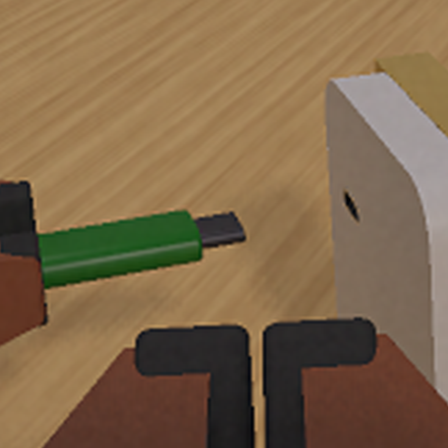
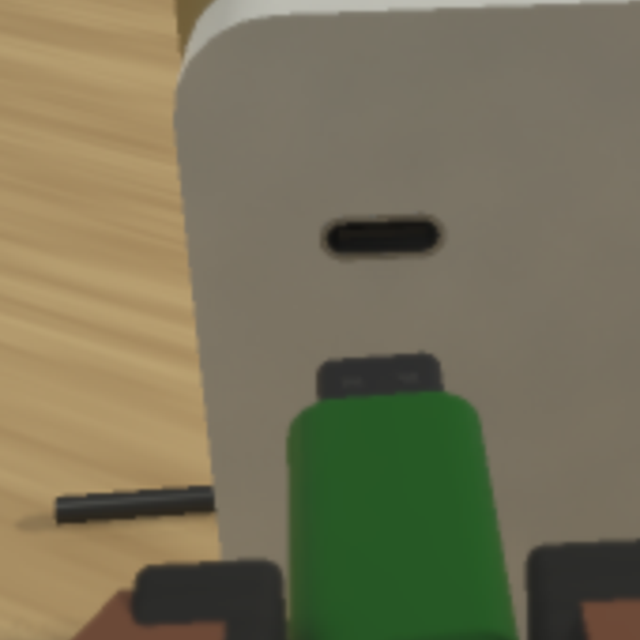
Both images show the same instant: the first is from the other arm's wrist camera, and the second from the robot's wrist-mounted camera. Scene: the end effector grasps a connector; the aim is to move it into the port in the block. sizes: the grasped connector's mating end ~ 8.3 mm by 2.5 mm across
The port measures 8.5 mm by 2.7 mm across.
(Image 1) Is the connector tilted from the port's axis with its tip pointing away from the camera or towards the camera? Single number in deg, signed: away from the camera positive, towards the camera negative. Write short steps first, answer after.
If it were straight, the connector would be seen about 82° from end-on
It's seen about 79° from end-on
Its tail end leans 82 - 79 = 3° towards the camera, so its tip points away from the camera
=> 3
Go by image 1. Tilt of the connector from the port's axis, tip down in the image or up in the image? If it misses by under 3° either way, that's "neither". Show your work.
Tip at [239, 226]
20 mm back along its center line: [109, 249]
If it were straight, that would be at [108, 246]
The difference has a component of 2.9 px down in the image
At about 6.76 px/mm, that's 2.9 / 6.76 = 0.4 mm
Its tail end leans asin(0.4 / 20) = 1° that way, so its tip points up in the image
=> neither
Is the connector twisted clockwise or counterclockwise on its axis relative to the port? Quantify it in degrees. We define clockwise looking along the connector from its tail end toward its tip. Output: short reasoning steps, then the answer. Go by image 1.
Across its tip, its midline runs from [238, 219] to [240, 234]
Matched to the port, that would run from [238, 219] to [240, 234]
So it's rolled about 0°
=> 0°
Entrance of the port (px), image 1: [350, 205]
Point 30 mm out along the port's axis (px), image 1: [159, 234]
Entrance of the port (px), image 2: [382, 237]
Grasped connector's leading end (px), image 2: [378, 370]
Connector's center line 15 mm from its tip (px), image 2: [390, 501]
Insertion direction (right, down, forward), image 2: [-0.07, -0.44, 0.90]
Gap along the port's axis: 17.7 mm
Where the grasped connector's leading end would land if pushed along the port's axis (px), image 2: [379, 246]
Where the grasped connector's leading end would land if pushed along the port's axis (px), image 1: [350, 209]
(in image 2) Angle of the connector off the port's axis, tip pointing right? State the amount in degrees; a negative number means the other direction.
-3
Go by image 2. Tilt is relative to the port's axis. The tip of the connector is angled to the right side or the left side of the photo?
It is angled to the left side.
